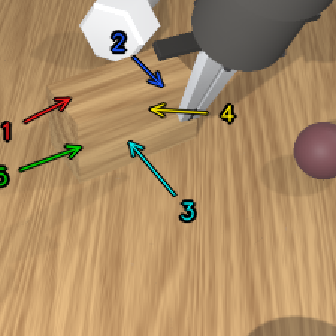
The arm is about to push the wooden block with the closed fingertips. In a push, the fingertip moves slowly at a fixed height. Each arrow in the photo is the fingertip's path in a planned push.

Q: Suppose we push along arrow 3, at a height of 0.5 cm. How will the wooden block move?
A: It slides along with almost no turn.
